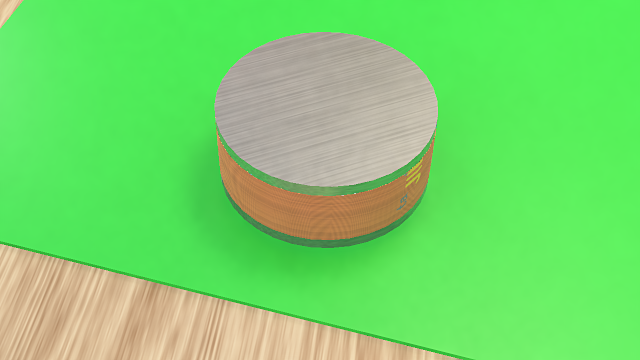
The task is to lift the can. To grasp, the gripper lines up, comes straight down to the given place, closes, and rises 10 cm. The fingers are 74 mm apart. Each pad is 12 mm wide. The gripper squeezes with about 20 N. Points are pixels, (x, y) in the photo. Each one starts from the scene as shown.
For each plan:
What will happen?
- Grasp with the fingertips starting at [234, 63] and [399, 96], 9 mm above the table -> A finger hits the can on the way in.
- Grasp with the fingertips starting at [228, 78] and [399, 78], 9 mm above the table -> It slips out as the fingers close.
